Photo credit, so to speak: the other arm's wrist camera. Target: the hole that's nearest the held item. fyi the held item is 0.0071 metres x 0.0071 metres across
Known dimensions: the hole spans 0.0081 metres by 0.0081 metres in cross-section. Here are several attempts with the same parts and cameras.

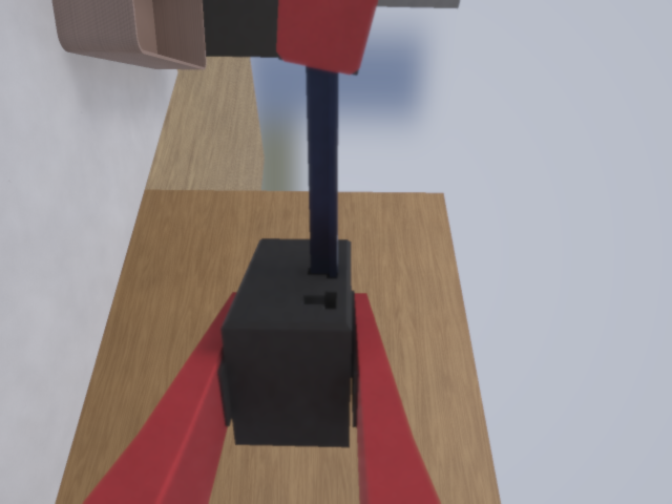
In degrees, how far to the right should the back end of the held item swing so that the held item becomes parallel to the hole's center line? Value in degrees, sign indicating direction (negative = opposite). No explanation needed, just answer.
0
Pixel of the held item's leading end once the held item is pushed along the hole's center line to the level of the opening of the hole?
(324, 271)
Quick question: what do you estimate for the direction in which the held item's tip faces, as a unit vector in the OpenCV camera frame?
[0.00, 0.90, 0.43]

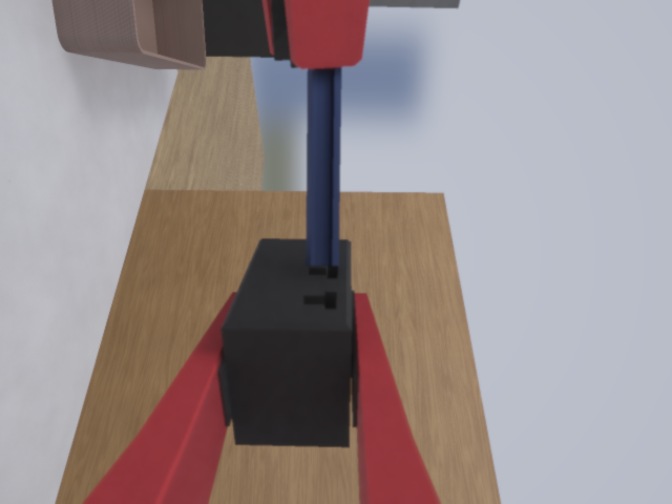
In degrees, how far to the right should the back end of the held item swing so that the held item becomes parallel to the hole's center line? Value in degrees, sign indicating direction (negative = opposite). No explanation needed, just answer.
-1
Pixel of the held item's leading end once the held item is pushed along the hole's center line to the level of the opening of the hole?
(320, 275)
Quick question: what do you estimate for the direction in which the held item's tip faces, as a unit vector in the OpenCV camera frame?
[-0.01, 1.00, 0.07]

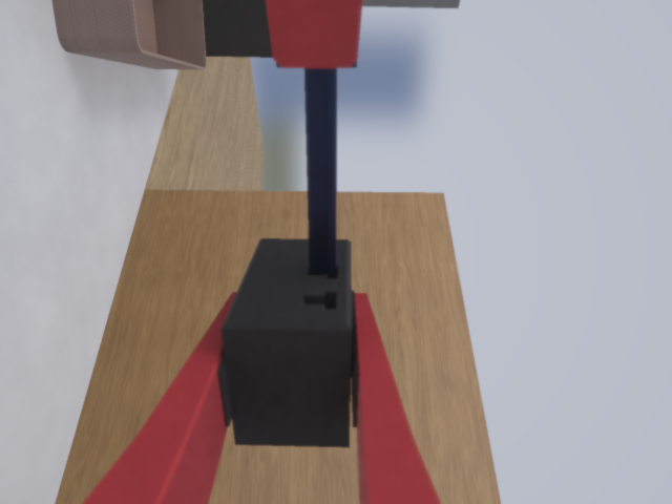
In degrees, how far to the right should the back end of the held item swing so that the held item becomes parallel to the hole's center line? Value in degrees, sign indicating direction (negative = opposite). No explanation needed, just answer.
0
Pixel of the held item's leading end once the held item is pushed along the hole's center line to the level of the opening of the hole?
(322, 271)
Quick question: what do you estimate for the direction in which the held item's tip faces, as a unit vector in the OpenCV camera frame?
[0.00, 0.90, 0.43]

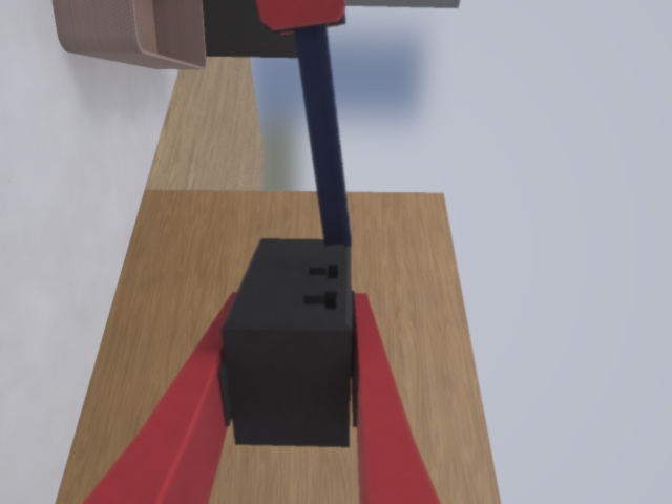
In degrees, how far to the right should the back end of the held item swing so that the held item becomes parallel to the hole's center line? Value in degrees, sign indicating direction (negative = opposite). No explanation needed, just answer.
7
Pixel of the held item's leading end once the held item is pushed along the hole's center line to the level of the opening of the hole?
(338, 271)
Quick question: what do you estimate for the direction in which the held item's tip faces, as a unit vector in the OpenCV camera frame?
[0.12, 0.92, 0.36]

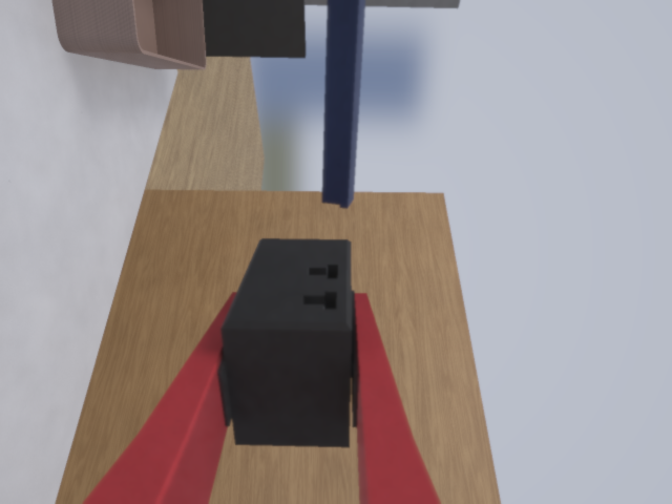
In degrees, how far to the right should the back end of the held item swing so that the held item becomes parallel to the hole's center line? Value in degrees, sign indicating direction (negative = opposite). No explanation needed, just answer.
-2
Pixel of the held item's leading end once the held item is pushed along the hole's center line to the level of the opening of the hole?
(336, 271)
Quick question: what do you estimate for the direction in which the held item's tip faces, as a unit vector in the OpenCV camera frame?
[-0.04, 0.90, 0.43]

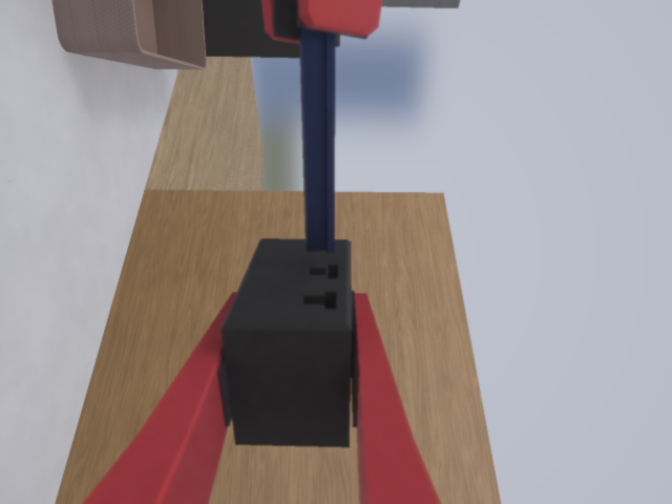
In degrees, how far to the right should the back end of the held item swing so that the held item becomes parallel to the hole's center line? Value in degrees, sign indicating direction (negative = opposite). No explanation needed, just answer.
0
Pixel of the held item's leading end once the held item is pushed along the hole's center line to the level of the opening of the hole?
(319, 266)
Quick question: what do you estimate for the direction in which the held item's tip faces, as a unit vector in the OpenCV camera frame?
[0.00, 0.90, 0.43]
